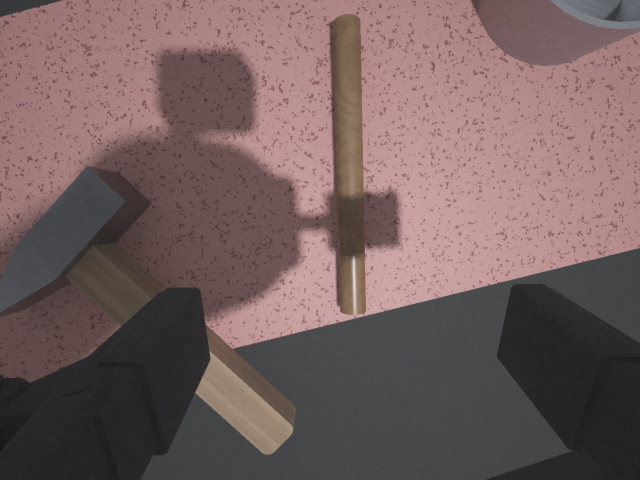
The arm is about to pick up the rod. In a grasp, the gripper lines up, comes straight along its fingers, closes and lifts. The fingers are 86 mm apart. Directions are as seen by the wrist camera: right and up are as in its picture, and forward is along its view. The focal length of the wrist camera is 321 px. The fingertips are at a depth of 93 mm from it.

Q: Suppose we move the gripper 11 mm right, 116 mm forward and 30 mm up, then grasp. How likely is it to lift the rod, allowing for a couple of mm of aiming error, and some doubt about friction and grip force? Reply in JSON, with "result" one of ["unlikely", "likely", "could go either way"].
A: {"result": "could go either way"}

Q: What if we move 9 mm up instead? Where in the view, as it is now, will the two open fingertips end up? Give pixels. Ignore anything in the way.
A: (206, 296) and (502, 293)

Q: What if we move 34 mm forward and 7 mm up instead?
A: (236, 285) and (453, 283)

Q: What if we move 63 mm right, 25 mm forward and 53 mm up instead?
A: (402, 162) and (636, 160)
